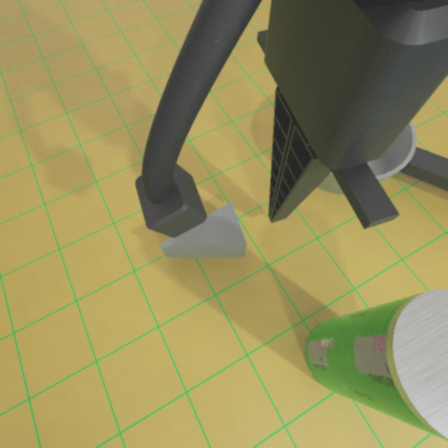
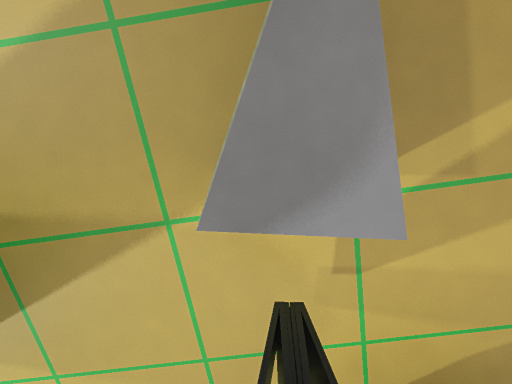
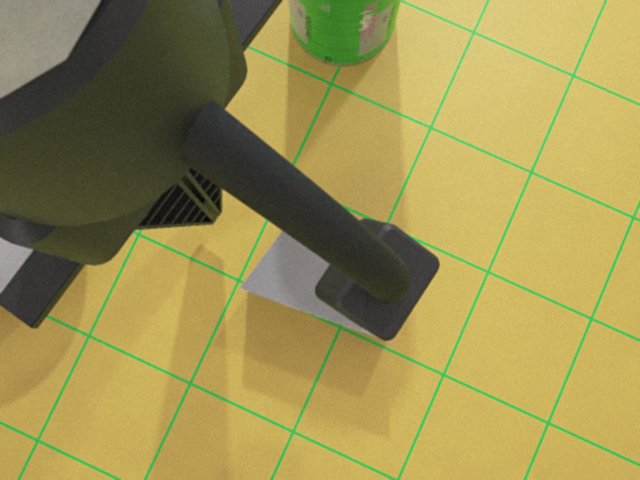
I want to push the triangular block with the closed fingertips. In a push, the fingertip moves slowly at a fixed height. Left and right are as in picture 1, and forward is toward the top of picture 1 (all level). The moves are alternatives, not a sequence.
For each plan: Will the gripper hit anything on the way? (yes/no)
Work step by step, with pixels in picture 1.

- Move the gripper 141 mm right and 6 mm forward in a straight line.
Path of the gripper's tip: [276, 217] to [435, 210]
Height above the table: 18 mm to 18 mm
Nothing is in the way.
Answer: no

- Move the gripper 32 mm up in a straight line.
Path of the gripper's tip: [276, 217] to [283, 200]
Height above the table: 18 mm to 50 mm
Nothing is in the way.
Answer: no

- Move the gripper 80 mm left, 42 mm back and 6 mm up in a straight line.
Path of the gripper's tip: [276, 217] to [183, 262]
Height above the table: 18 mm to 23 mm
After 30 mm, a finger hits the triangular block at [238, 220].
Answer: yes

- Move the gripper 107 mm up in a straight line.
Path of the gripper's tip: [276, 217] to [306, 135]
Height above the table: 18 mm to 124 mm
Nothing is in the way.
Answer: no
